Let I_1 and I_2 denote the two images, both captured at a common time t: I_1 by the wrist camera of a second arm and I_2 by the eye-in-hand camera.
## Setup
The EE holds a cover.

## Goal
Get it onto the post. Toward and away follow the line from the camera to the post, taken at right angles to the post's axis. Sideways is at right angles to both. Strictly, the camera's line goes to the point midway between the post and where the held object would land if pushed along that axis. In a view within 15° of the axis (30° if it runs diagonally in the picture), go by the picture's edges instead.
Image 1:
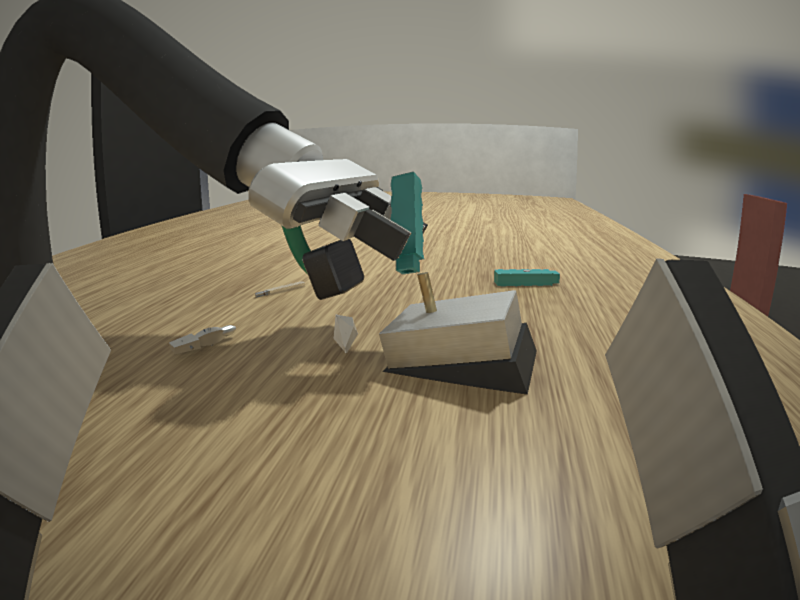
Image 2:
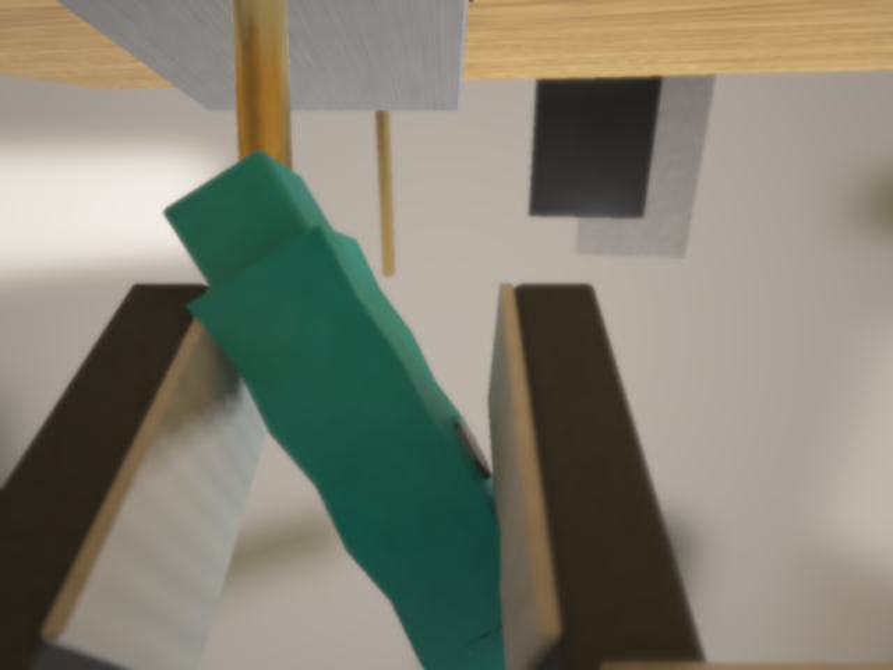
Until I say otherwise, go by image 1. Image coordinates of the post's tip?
(422, 273)

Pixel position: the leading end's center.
(407, 271)

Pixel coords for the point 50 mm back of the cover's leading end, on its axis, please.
(406, 200)

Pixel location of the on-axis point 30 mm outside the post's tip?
(411, 226)

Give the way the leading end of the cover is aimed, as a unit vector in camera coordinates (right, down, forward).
[0.01, 0.97, -0.25]

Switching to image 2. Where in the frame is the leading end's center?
(238, 191)

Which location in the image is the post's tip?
(266, 182)

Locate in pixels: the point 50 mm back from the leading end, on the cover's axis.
(484, 587)

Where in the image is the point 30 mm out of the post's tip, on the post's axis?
(276, 425)

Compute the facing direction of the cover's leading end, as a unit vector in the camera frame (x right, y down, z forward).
[-0.51, -0.86, -0.11]

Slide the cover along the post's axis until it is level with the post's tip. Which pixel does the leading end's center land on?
(236, 162)

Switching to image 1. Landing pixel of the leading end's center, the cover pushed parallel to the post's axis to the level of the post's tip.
(408, 275)

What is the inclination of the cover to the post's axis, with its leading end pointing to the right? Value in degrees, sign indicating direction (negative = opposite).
-12

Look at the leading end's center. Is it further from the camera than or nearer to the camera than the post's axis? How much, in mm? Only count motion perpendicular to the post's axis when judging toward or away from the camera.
Further, 4.2 mm

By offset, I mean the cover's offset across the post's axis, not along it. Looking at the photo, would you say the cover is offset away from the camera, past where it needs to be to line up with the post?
Yes

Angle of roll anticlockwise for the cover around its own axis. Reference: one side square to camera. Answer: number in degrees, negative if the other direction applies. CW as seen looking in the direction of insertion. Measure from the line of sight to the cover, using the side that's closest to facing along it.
-24

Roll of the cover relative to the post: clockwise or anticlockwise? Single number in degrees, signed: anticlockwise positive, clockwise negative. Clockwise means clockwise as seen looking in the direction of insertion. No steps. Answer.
0

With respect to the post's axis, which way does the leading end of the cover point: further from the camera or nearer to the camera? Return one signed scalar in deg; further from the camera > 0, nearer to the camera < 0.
-28

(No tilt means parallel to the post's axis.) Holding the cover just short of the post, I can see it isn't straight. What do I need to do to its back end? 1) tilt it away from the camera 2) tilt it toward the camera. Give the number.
2
